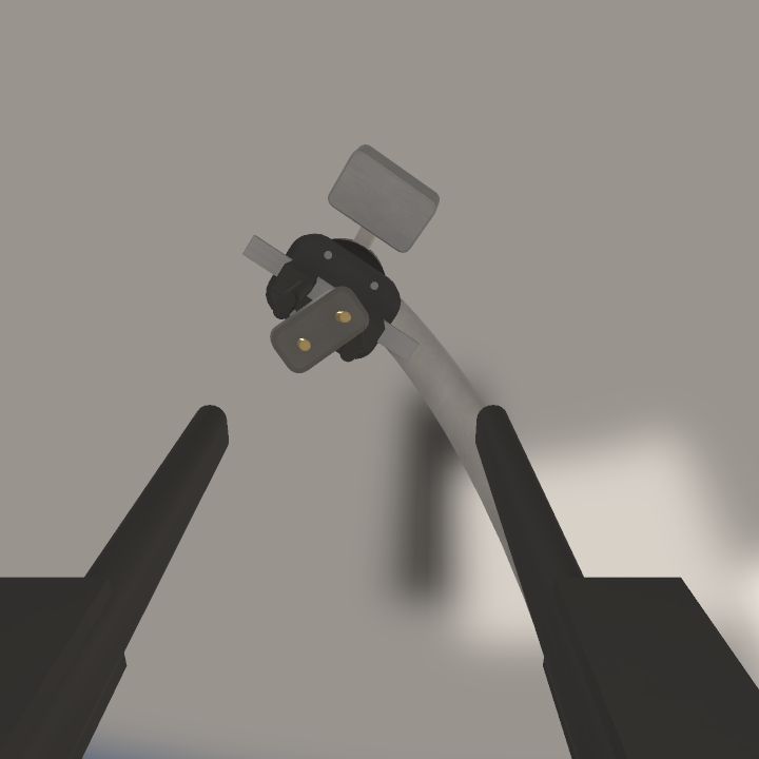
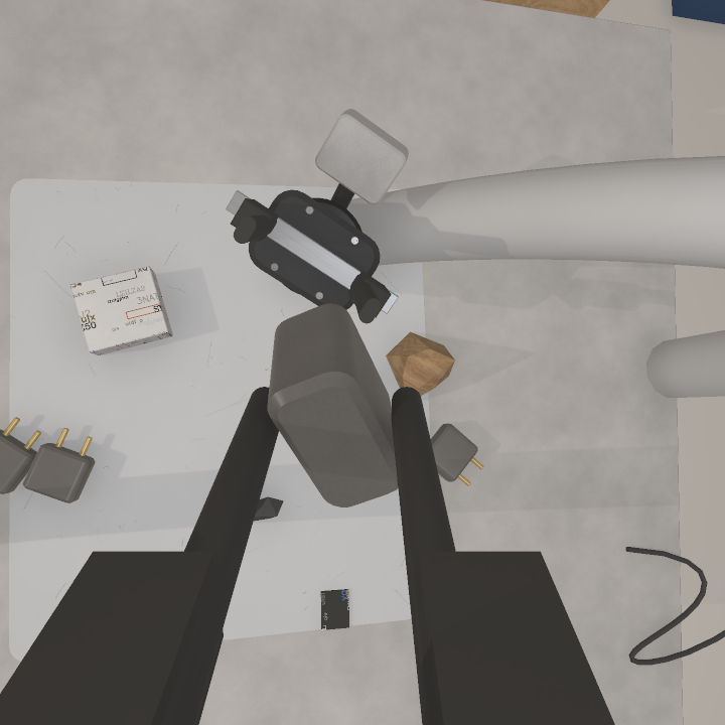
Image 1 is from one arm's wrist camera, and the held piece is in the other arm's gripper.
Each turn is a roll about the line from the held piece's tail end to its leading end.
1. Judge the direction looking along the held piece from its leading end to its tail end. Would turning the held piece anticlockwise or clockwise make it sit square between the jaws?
anticlockwise
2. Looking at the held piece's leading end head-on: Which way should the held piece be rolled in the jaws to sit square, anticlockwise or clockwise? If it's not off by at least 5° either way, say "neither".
anticlockwise
